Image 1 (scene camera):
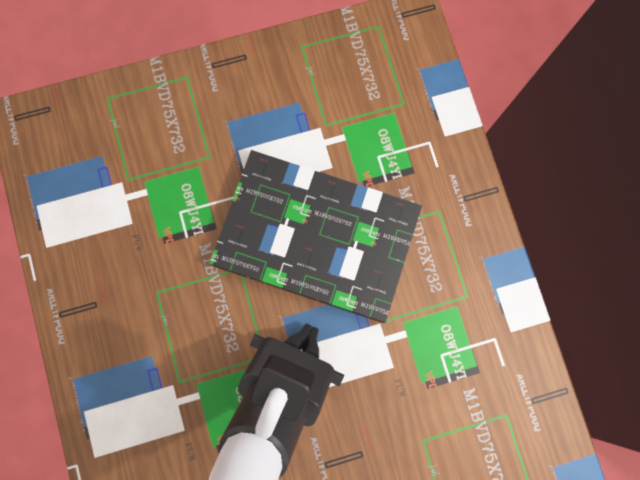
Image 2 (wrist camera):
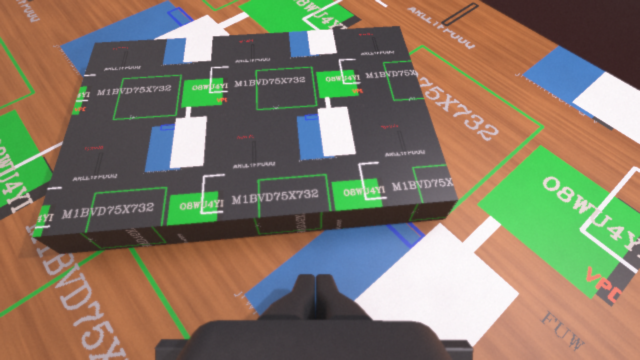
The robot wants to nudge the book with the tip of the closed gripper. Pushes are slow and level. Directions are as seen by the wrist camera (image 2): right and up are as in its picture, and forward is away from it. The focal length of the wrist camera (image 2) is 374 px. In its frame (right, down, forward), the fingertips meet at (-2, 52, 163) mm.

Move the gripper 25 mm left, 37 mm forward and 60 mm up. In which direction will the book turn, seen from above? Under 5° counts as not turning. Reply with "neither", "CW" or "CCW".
neither

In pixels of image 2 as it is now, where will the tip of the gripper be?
(268, 164)

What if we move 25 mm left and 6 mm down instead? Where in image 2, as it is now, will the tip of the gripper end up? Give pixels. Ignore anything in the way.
(257, 312)
